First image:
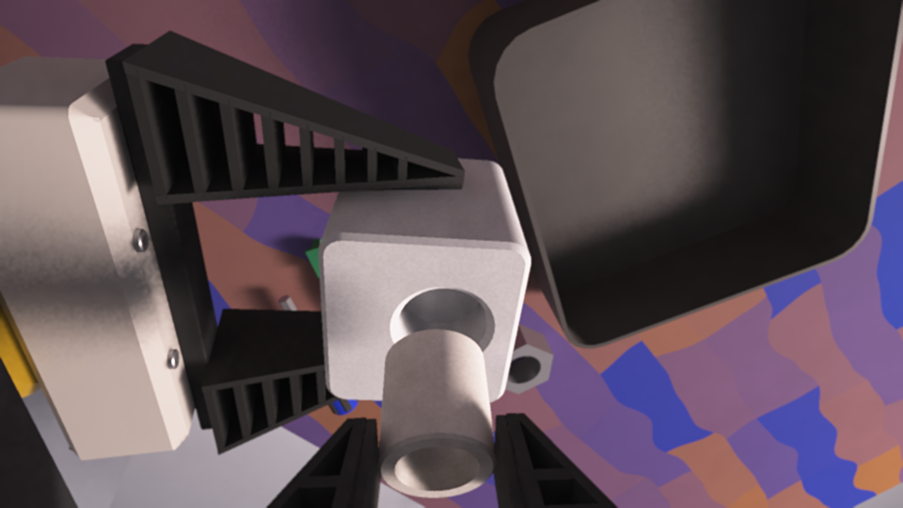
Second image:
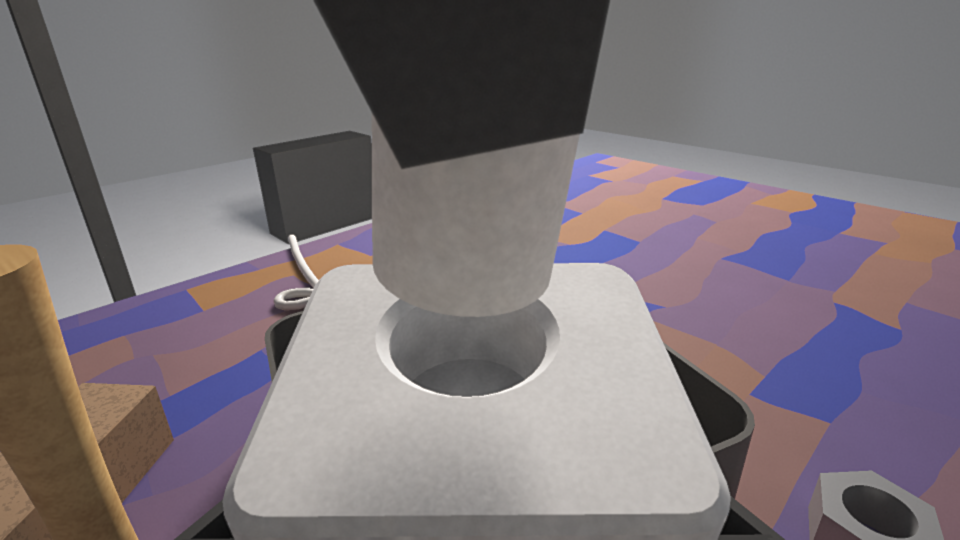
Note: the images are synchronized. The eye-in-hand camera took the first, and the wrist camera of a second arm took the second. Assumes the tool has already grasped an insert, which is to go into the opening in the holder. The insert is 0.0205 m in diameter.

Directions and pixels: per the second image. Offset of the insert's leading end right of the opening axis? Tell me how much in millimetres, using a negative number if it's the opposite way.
0

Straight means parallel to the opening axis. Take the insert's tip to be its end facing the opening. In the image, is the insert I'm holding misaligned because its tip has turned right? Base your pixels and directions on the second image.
No

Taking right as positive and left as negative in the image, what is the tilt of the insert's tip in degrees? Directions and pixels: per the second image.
-6°

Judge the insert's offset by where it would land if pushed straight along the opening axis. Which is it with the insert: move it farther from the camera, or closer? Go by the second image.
Move it farther from the camera, 2 mm.

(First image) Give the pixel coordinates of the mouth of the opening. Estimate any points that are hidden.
(442, 329)

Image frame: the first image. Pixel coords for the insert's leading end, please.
(434, 363)

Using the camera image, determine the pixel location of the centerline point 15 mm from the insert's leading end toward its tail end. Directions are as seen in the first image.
(436, 427)

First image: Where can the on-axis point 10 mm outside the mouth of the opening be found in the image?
(444, 360)

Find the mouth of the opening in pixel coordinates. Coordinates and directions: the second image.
(467, 329)

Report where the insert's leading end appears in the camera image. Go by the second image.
(462, 263)

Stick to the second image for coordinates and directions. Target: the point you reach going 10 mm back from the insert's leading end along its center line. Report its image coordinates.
(470, 182)

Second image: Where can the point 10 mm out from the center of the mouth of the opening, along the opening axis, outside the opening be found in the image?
(466, 264)

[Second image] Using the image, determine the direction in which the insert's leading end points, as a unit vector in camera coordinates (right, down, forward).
[-0.10, 0.85, 0.52]

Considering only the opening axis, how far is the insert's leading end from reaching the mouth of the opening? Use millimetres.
12 mm

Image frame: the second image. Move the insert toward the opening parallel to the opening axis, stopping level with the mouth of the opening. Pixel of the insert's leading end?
(464, 339)

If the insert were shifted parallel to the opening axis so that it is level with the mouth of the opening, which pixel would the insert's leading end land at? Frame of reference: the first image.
(433, 327)

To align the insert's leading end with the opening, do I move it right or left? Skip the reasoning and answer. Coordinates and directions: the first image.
right

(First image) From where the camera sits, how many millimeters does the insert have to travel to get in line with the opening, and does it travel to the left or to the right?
2 mm, to the right

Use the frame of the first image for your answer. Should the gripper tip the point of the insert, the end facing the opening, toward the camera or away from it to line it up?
Away from it

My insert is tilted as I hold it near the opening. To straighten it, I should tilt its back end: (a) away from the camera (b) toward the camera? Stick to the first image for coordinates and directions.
b
